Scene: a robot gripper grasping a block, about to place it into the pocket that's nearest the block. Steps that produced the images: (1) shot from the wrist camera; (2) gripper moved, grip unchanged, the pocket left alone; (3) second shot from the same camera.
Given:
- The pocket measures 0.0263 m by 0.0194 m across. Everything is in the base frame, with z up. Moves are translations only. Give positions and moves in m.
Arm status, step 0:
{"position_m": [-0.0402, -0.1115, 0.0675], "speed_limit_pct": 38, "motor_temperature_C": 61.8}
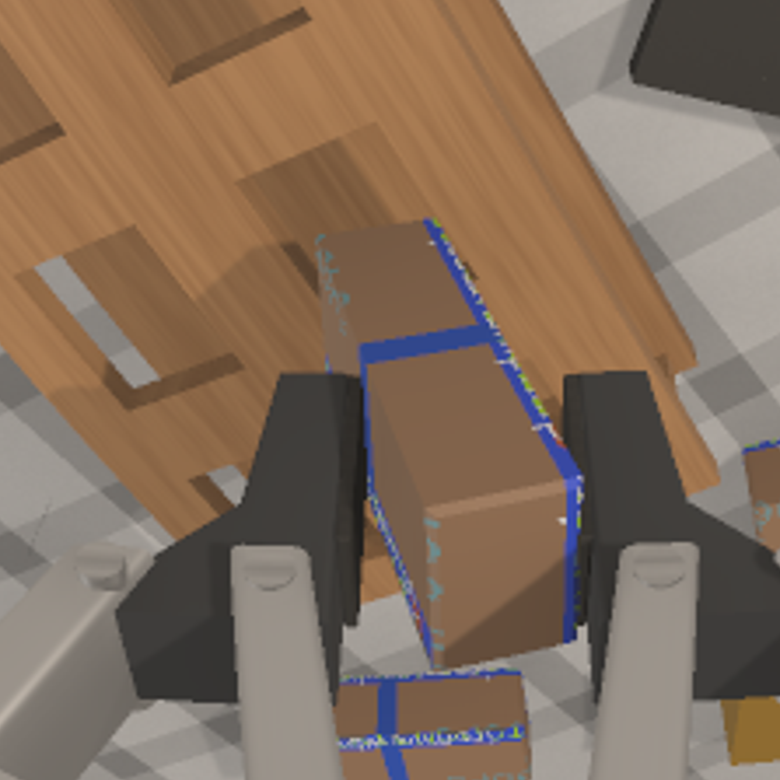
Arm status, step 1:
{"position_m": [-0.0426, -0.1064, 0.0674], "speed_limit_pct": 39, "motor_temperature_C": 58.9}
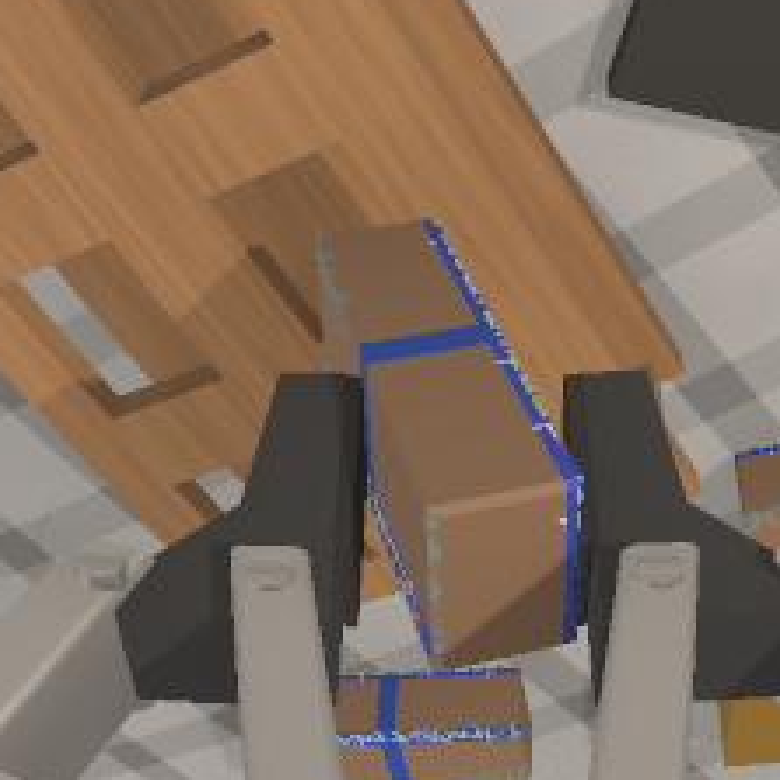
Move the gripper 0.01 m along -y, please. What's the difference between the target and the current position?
[0.0000, -0.0100, 0.0000]

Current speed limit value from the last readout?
39%
